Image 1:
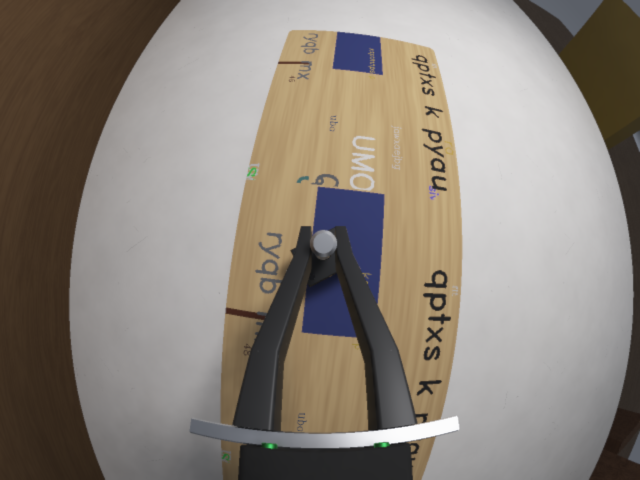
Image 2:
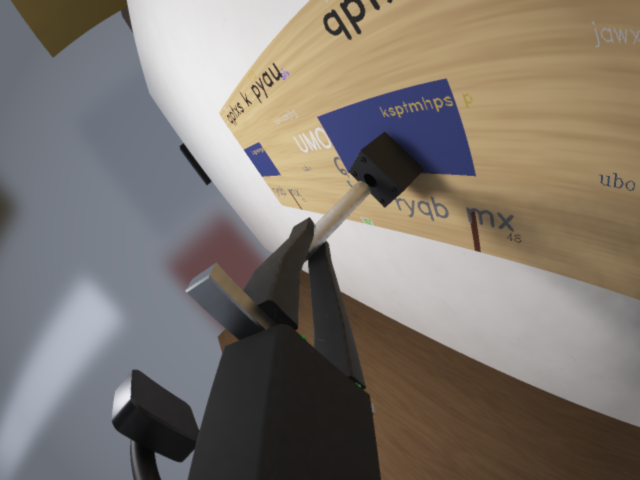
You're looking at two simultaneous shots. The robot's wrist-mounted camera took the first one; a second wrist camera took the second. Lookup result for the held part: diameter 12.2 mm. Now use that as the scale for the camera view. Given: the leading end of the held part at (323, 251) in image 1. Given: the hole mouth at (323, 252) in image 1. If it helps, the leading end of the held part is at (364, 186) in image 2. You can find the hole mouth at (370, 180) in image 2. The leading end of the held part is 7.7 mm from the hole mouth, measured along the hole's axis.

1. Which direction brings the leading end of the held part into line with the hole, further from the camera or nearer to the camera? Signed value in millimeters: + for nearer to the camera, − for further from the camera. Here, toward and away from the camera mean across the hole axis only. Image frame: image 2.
-0.5
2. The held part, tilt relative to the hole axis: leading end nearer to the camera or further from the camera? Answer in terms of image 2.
Further
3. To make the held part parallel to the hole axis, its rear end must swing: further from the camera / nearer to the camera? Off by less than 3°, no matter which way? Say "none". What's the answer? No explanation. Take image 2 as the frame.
Further
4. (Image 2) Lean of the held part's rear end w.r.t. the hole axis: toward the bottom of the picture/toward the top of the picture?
Down
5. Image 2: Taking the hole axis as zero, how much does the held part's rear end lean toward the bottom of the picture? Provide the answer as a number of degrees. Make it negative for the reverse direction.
3
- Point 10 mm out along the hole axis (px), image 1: (323, 250)
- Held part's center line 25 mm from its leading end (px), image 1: (323, 249)
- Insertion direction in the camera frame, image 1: [0.00, 0.19, 0.98]
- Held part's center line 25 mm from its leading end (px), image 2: (343, 208)
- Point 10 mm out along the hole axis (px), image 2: (361, 188)
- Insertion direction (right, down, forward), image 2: [0.70, -0.66, 0.29]
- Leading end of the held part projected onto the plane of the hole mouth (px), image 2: (371, 180)
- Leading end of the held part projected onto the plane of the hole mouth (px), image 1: (323, 253)
